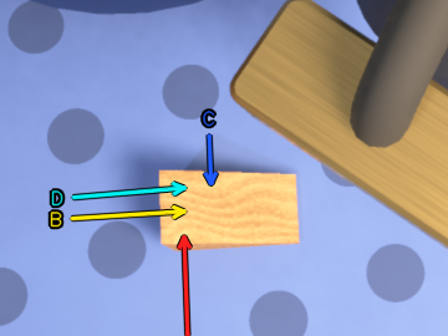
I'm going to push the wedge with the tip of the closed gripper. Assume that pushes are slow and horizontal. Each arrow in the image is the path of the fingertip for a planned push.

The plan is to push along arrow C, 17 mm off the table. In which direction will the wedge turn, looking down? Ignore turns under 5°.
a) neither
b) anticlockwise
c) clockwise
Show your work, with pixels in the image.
The push goes from (209, 135) to (211, 183).
In the image, it goes mostly down.
The center of mass is at (215, 210).
The push's line passes through the center of mass.
Pushing down, through the center of mass, slides it with almost no turn.
Answer: a
